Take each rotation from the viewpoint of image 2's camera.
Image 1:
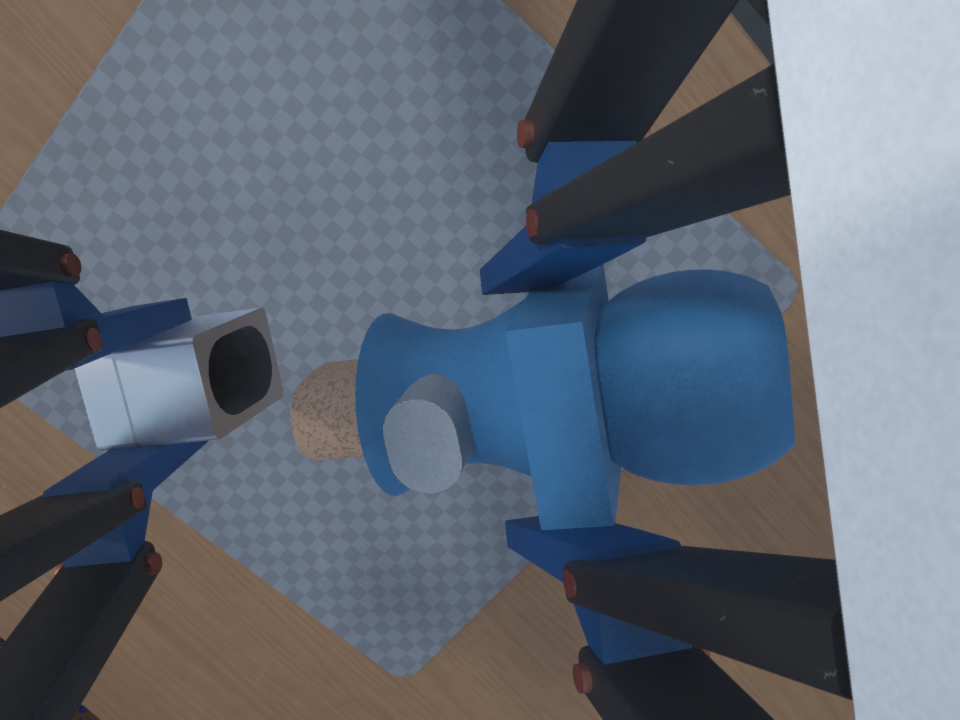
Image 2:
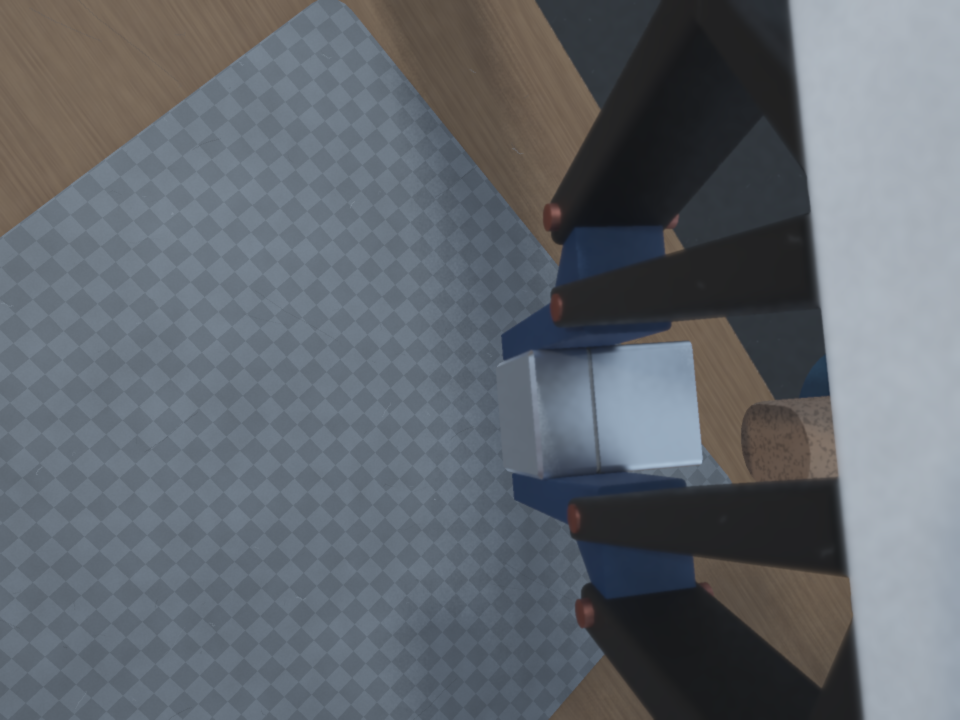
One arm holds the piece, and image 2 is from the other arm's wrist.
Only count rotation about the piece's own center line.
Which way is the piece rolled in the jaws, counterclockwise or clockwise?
Clockwise
